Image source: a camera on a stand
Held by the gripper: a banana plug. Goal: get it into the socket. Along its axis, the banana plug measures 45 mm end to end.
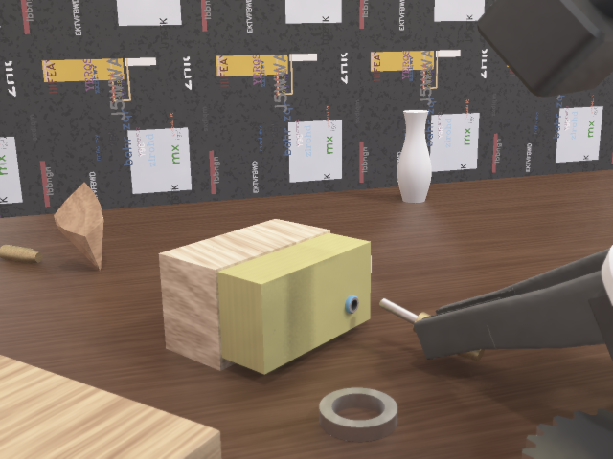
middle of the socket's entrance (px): (354, 305)
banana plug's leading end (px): (381, 302)
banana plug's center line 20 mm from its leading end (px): (423, 324)
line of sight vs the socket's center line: 56°
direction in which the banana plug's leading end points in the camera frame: [-0.75, -0.37, 0.54]
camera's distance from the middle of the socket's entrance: 29.1 cm
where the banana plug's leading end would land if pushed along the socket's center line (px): (360, 296)

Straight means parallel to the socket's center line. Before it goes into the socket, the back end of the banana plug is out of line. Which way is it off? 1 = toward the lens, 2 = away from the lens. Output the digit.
2

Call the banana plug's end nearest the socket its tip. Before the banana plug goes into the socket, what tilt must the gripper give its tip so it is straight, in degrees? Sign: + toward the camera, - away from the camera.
-6°

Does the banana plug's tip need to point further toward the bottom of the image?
Yes

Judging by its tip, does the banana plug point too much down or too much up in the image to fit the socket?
up

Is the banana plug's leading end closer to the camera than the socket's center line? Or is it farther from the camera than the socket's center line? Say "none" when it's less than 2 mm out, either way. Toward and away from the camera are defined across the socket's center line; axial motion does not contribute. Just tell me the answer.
farther

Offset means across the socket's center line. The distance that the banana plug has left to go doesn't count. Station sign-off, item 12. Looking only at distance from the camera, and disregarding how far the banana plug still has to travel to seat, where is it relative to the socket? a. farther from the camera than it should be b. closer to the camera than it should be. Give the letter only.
a
